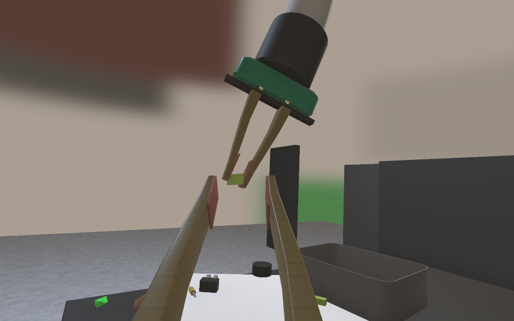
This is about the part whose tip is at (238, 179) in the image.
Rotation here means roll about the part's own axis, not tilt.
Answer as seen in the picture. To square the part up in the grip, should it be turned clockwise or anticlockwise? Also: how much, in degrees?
clockwise, 29 deg
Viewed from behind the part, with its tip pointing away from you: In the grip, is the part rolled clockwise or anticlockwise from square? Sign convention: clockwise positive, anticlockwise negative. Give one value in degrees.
29
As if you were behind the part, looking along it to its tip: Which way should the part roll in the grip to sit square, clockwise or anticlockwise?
anticlockwise
